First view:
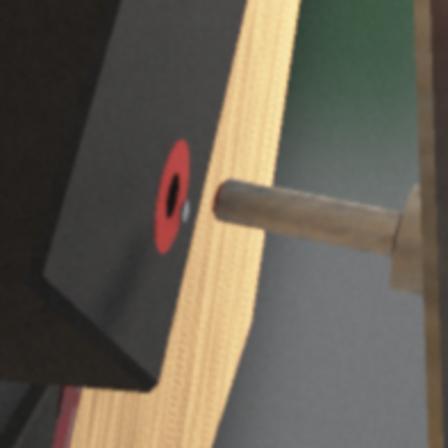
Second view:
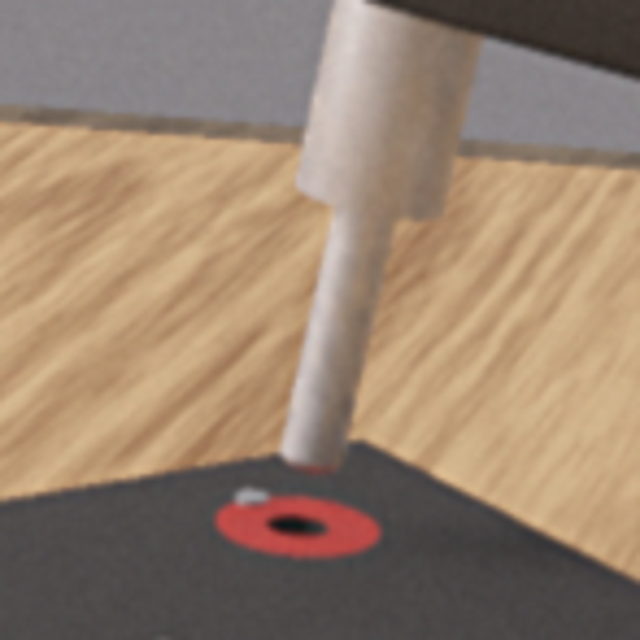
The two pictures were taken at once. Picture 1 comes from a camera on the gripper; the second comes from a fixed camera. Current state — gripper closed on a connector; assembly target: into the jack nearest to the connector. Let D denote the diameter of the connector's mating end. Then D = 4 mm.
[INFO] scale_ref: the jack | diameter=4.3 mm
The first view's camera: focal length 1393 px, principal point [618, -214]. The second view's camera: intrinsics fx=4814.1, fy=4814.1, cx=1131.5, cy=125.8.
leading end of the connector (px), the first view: [217, 198]
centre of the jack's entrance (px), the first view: [172, 195]
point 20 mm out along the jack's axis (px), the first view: [384, 215]
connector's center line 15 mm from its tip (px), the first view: [373, 229]
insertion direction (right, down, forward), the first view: [-0.99, -0.10, -0.03]
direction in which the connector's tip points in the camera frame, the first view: [-0.98, -0.18, 0.06]
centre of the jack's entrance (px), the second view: [297, 526]
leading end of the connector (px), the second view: [310, 465]
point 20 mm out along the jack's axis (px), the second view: [329, 230]
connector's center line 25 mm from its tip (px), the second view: [393, 91]
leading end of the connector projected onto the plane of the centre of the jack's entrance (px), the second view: [303, 529]
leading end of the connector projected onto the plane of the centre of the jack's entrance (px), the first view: [171, 193]
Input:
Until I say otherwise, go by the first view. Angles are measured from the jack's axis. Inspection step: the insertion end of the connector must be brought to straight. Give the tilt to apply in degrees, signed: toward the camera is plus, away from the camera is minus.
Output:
3.2°
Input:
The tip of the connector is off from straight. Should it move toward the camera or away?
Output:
toward
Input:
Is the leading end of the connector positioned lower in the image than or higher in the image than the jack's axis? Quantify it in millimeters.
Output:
higher, 0.2 mm
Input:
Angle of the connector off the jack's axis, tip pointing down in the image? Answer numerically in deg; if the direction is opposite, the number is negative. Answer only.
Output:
-6.0
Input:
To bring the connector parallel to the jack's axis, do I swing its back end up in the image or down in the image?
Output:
up
